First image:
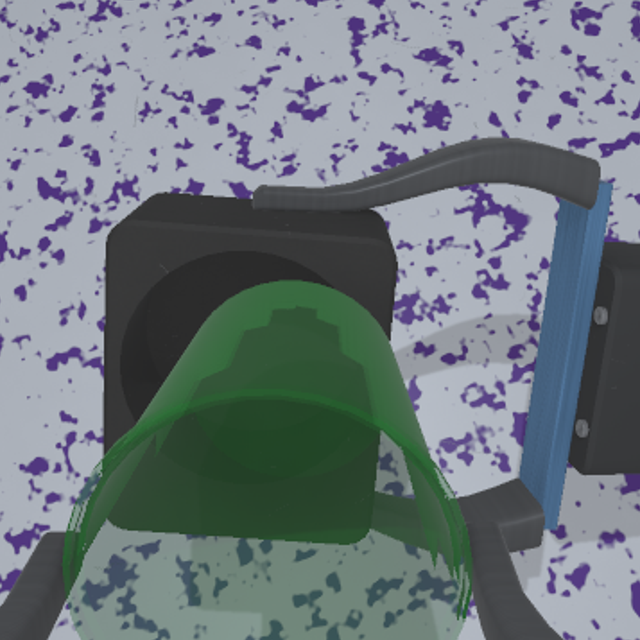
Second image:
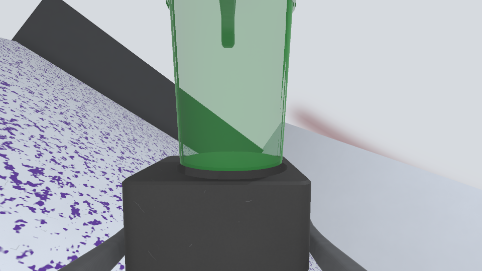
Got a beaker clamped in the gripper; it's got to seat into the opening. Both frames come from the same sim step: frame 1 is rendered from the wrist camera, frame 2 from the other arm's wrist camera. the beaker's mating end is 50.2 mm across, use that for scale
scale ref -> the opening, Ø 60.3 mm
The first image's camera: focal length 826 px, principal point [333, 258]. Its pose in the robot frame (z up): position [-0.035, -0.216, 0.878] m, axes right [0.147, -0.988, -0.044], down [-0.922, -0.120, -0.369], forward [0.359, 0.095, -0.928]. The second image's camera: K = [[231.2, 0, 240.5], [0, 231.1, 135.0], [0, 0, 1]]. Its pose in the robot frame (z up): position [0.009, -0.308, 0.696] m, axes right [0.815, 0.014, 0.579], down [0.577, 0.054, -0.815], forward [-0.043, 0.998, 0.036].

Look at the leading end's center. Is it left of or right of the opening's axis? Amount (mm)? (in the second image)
left, 0.3 mm
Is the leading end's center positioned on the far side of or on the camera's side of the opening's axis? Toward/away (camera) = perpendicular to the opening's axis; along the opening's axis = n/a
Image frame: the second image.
camera's side
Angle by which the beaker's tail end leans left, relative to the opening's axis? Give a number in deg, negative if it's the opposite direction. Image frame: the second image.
-0.3
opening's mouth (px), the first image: [245, 371]
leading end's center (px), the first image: [291, 382]
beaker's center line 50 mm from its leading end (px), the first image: [278, 492]
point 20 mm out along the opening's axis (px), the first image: [236, 406]
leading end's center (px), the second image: [231, 159]
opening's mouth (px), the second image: [232, 165]
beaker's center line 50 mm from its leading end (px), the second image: [231, 58]
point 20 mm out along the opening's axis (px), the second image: [231, 129]
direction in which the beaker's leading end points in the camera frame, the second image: [0.00, 1.00, 0.07]
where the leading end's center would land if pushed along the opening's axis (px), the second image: [231, 169]
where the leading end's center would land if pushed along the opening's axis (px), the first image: [292, 374]
